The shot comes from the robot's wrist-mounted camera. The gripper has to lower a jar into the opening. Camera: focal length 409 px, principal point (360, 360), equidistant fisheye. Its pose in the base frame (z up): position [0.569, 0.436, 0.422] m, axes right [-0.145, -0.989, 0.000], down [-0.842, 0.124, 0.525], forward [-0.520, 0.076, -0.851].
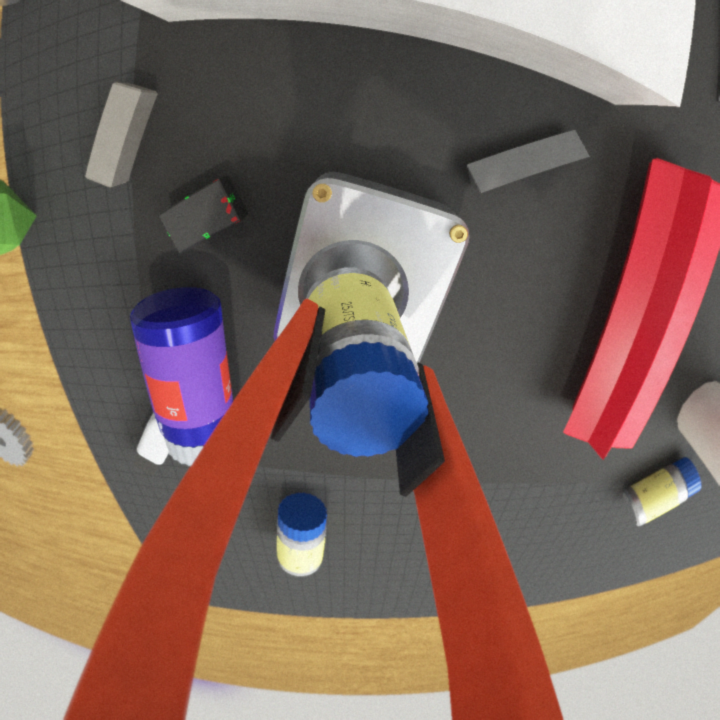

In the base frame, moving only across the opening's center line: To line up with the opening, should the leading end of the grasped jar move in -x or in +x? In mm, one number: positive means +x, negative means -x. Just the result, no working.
2.3

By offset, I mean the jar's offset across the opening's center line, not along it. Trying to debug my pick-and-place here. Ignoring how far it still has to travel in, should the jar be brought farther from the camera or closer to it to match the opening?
Closer

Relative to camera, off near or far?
Far

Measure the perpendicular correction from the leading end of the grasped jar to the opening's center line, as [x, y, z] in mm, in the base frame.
[2.3, -2.2, 0.0]

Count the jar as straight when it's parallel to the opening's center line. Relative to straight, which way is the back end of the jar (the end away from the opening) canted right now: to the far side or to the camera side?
Far side

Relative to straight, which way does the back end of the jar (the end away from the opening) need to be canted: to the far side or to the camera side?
Camera side

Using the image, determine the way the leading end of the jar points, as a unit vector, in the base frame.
[0.11, 0.10, -0.99]

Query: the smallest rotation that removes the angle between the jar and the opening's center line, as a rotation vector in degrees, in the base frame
[-6, 6, 0]

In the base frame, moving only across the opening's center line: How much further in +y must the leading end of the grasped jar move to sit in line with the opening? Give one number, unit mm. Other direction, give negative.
-2.2

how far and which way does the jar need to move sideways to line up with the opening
1.7 mm right

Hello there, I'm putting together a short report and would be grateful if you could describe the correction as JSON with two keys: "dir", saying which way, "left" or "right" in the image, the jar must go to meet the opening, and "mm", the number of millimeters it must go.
{"dir": "right", "mm": 1.7}
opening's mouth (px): (353, 293)
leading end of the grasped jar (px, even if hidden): (348, 304)
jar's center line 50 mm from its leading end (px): (366, 397)
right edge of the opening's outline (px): (403, 296)
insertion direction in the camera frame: [0.00, -0.53, 0.85]
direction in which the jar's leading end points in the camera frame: [-0.12, -0.60, 0.79]
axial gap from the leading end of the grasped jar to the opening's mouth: 3.8 mm
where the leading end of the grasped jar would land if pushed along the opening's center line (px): (348, 300)
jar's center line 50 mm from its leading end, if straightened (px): (343, 384)
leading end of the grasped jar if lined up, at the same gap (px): (353, 297)
